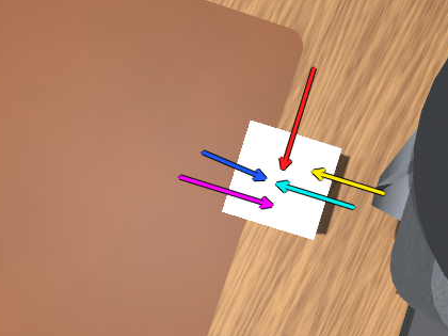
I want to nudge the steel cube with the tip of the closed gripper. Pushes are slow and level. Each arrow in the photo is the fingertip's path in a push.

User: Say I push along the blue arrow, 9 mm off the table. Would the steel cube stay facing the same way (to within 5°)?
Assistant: Yes.
